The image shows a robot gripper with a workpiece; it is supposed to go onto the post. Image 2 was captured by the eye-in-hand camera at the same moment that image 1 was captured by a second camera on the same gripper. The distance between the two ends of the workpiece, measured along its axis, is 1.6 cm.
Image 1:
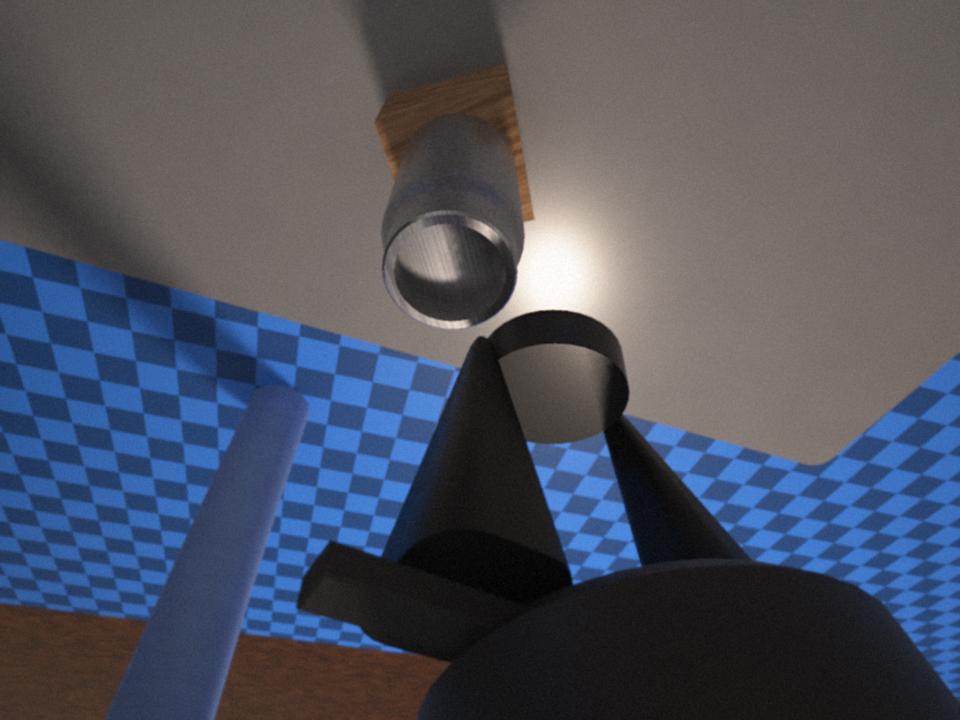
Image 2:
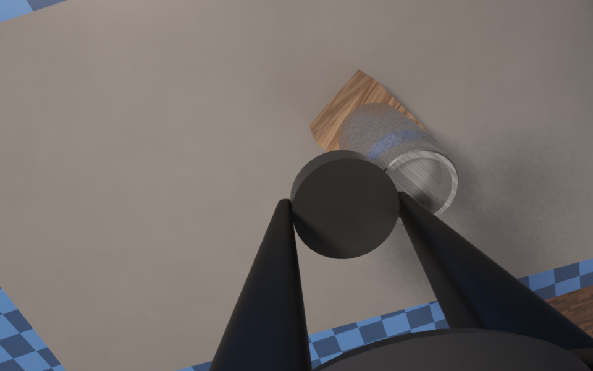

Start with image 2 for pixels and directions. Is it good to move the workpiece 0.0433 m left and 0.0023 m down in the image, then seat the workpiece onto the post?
No. That move goes the wrong way. Swing the workpiece's tail end 6 deg down in the image, pivoting on its leading end. Move the workpiece 0.0433 m right and 0.0023 m down in the image. Then guide it straight on.
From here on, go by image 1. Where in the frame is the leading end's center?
[550, 363]
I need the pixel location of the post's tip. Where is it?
[449, 275]
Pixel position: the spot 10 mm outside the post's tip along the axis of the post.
[448, 292]
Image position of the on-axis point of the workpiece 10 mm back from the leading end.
[551, 385]
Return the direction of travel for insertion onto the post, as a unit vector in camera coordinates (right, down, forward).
[0.00, -0.63, 0.77]
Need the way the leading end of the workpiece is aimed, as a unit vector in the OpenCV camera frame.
[0.06, -0.70, 0.71]
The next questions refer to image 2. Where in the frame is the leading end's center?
[339, 198]
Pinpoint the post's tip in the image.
[417, 189]
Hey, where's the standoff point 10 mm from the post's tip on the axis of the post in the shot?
[425, 198]
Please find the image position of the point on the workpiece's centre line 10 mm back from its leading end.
[343, 206]
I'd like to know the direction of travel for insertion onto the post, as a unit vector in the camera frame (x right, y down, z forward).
[-0.07, -0.42, 0.91]
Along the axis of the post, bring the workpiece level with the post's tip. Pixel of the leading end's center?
[335, 188]
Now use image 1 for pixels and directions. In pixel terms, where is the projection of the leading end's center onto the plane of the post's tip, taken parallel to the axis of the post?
[547, 342]
